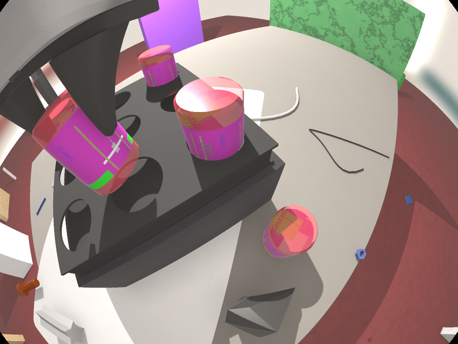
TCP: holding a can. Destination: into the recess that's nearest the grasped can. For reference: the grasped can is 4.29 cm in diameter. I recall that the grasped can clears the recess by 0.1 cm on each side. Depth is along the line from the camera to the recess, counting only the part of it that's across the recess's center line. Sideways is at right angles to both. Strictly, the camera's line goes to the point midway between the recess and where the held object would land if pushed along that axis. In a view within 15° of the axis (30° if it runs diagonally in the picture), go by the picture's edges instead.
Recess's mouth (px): [135, 182]
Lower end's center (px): [117, 169]
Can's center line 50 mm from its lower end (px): [65, 116]
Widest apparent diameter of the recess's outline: 61 px
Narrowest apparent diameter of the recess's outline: 45 px
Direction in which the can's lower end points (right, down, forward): [0.31, 0.57, 0.76]
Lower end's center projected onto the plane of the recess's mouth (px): [129, 180]
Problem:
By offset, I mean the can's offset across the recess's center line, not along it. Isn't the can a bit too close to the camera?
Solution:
No
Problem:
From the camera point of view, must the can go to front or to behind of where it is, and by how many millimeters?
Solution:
To front, 6.3 mm
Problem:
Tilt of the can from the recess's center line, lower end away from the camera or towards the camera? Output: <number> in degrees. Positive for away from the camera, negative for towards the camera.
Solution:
-15
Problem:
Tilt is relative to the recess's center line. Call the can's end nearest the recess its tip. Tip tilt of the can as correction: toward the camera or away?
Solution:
As correction, the tip should be tilted 15° away from the camera.
